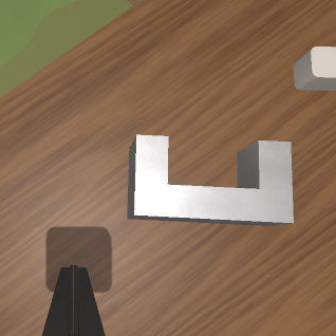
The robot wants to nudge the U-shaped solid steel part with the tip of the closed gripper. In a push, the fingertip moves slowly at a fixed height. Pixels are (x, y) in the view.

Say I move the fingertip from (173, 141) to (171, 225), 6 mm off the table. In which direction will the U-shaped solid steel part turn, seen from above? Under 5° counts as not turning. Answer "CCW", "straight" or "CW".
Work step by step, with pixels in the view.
In the view, it goes mostly down.
The center of mass is at (204, 190). Projected to the push's height, it's at (199, 192).
The push's line passes left of the center of mass.
Pushing down, left of the center of mass, turns it counterclockwise.
Answer: CCW
